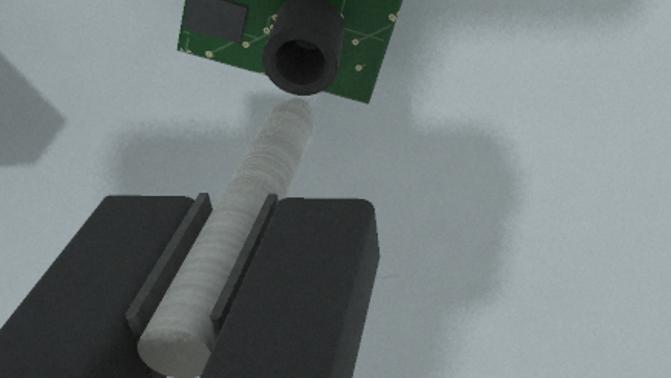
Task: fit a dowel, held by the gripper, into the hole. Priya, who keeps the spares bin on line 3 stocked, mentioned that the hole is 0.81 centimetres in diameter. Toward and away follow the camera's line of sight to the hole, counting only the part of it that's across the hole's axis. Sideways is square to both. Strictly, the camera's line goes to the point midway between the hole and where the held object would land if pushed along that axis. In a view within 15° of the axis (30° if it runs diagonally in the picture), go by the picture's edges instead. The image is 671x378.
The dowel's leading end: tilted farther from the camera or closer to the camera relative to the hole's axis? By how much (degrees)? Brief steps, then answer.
Leading end at [298, 109]
50 mm back along its center line: [179, 345]
If it were straight, that would be at [239, 341]
The difference has a component of 16.9 px farther from the camera
At about 6.77 px/mm, that's 16.9 / 6.77 = 2.5 mm
Its back end leans asin(2.5 / 50) = 3° that way, so its leading end points closer to the camera
So: 3° closer
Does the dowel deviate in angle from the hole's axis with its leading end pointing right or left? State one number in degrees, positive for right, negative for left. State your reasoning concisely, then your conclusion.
Leading end at [298, 109]
50 mm back along its center line: [179, 345]
If it were straight, that would be at [239, 341]
The difference has a component of 57.4 px left
At about 10.21 px/mm, that's 57.4 / 10.21 = 5.6 mm
Its back end leans asin(5.6 / 50) = 6° that way, so its leading end points right
So: 6
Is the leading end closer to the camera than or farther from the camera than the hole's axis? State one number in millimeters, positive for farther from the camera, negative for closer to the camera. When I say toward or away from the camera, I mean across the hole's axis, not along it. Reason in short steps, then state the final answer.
Leading end at [298, 109], hole at [300, 64]
Gap along the axis ≈ 5.4 mm
Pushed straight in, it lands at [302, 93]
Its miss has a component of 28.1 px farther from the camera
Scale that way ≈ 5.39 px/mm
Offset = 28.1 / 5.39 = 5.2 mm
So: 5.2
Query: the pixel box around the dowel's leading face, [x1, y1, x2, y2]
[285, 98, 310, 120]
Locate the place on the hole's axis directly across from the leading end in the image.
[295, 78]
